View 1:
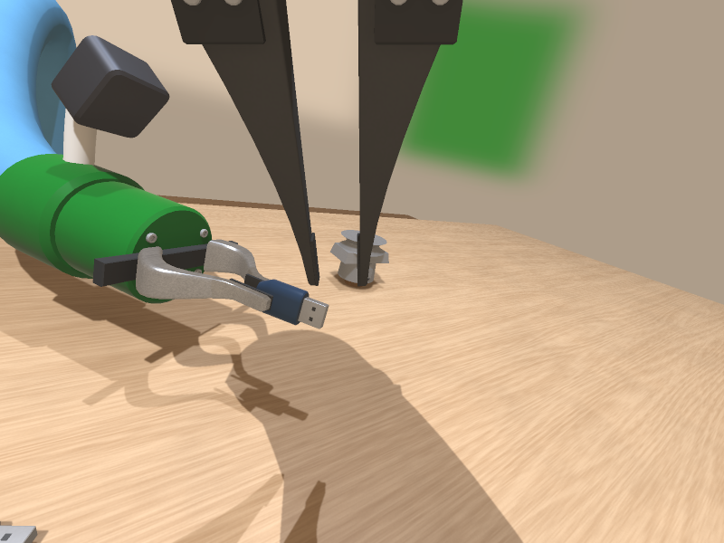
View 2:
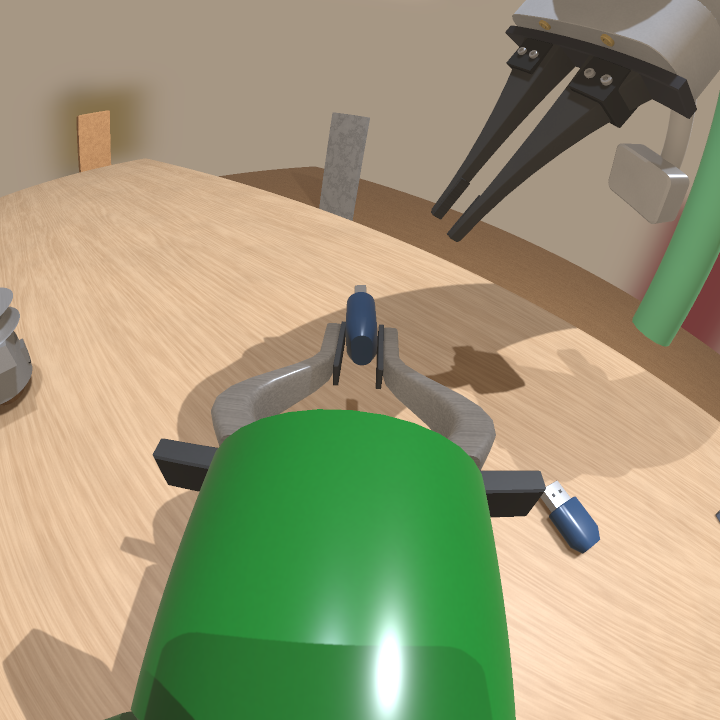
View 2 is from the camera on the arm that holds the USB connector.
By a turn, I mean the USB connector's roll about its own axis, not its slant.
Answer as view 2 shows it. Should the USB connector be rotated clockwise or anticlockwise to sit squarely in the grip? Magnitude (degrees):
Clockwise, 5 degrees
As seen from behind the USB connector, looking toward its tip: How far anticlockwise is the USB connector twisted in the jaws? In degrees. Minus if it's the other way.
5
